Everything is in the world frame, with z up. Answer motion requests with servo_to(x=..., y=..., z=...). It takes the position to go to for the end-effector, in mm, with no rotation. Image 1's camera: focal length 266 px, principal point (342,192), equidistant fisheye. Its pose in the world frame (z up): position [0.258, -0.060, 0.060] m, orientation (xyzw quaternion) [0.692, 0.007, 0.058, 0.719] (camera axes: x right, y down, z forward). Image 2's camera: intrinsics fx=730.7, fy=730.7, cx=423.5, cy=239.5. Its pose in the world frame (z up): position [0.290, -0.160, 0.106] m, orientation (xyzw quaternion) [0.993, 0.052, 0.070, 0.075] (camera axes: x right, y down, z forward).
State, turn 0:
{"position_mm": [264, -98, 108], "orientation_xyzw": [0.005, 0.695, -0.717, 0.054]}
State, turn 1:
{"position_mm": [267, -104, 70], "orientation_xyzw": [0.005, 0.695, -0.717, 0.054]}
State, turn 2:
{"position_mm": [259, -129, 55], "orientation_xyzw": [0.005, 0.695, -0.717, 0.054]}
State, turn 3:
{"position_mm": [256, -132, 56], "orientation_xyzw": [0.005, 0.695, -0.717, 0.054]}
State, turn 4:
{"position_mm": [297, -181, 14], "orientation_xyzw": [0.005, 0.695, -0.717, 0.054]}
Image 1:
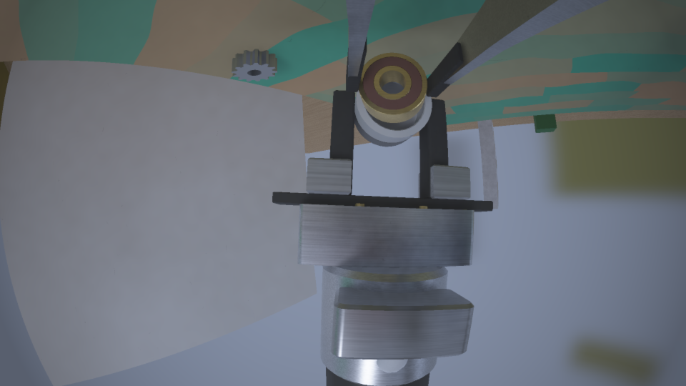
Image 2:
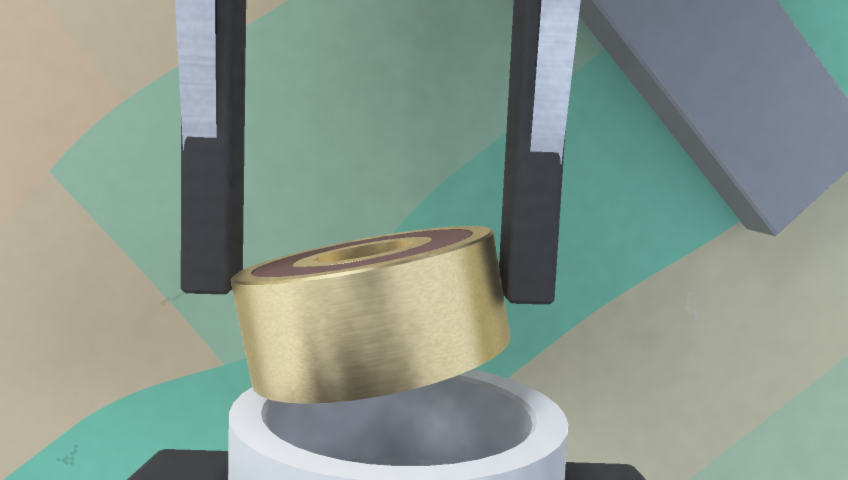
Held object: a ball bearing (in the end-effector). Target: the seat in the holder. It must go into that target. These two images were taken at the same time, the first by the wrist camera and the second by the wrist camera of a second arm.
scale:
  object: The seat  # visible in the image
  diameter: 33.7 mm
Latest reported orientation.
[0.005, 0.695, -0.717, 0.054]

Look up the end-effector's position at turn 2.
[259, -129, 55]
